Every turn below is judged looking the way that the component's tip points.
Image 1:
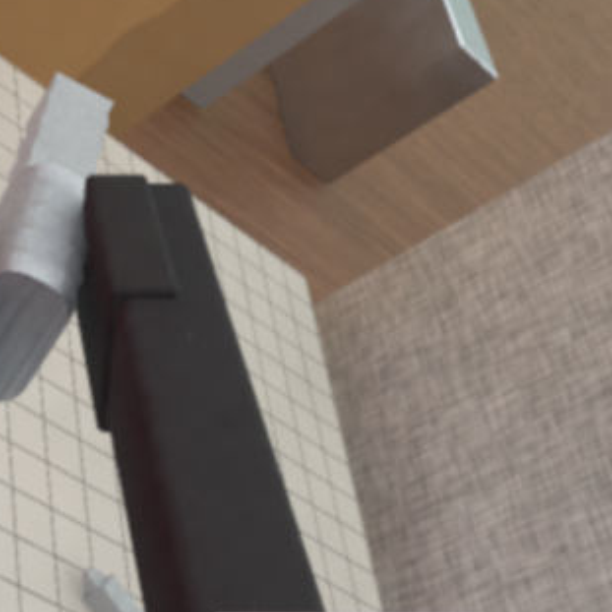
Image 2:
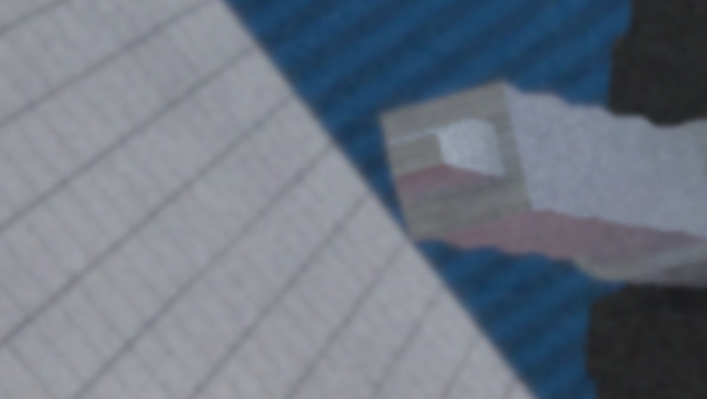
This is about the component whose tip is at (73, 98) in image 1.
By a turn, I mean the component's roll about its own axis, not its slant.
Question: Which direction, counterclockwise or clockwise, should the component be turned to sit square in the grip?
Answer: Counterclockwise
